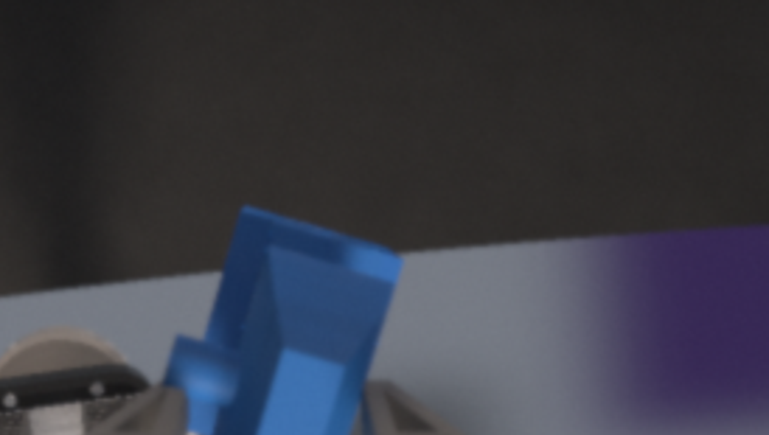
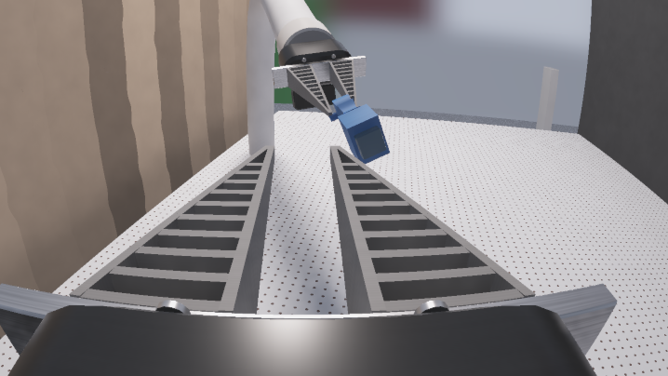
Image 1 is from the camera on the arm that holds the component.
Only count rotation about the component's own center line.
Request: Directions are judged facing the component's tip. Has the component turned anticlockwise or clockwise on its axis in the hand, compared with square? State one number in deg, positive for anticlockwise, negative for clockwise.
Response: 16
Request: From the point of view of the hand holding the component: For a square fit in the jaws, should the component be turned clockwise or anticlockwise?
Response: Anticlockwise
